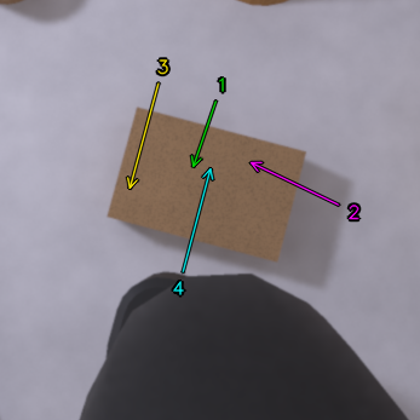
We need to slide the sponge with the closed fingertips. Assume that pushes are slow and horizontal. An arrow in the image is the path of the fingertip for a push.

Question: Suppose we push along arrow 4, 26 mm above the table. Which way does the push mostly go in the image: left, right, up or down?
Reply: up

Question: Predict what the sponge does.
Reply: It slides along with almost no turn.
